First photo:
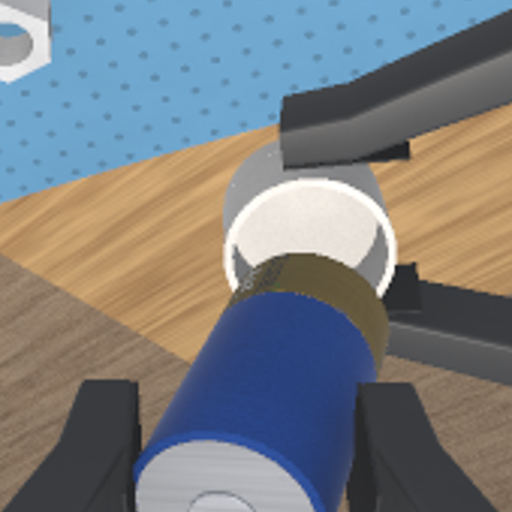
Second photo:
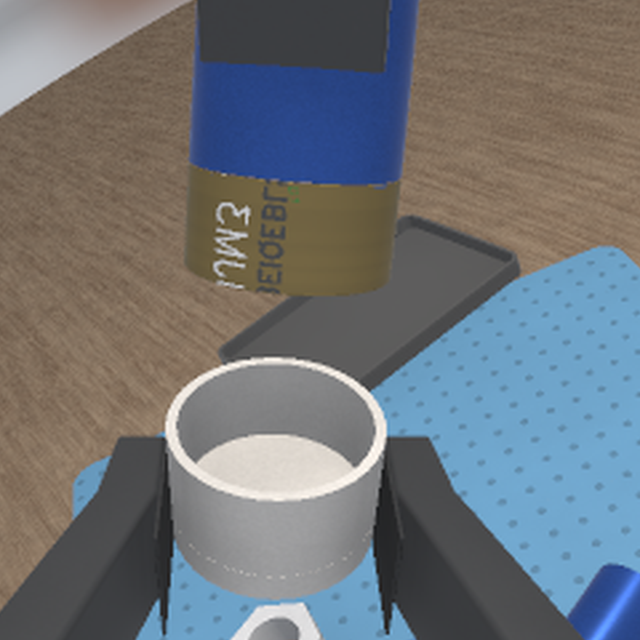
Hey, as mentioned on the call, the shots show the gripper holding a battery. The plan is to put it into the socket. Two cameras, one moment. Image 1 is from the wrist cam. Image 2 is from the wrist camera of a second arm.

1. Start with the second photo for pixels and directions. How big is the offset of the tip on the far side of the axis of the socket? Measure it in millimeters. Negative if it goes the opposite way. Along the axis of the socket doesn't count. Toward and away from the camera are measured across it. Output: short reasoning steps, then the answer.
The second photo: tip at [287, 268], socket at [276, 422]
The first photo: tip at [309, 324], socket at [310, 257]
Let g be the gap along the axis, d the offset away from the second photo's camera, and s the offset to the right in the second photo
s ≈ 1.1 mm
In the second photo it looks 24.8 mm out along the axis: 0.77 g + 0.64 d = 24.8
In the first photo it looks -2.3 mm across the axis (right is positive): -1.0 d + 0.07 s = -2.3
Solving: g = 30.2 mm, d = 2.4 mm
So: 2.4
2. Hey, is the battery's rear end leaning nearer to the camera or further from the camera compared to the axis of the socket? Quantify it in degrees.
16° further
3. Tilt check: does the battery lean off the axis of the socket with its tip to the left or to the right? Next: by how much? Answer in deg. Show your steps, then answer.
Tip at [287, 268]
30 mm back along its center line: [301, 82]
If it were straight, that would be at [292, 92]
The difference has a component of 9.9 px to the right
At about 6.8 px/mm, that's 9.9 / 6.8 = 1.5 mm
Its rear end leans asin(1.5 / 30) = 3° that way, so its tip points to the left
So: 3° left
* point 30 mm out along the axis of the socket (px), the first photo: [321, 327]
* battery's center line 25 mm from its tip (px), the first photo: [280, 392]
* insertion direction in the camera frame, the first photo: [0.00, -0.63, 0.78]
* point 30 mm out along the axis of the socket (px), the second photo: [280, 278]
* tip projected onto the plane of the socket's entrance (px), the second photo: [282, 414]
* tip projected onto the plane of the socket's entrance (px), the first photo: [299, 254]
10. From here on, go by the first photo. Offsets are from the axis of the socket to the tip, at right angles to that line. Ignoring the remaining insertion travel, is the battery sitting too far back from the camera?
No.
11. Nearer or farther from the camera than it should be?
nearer
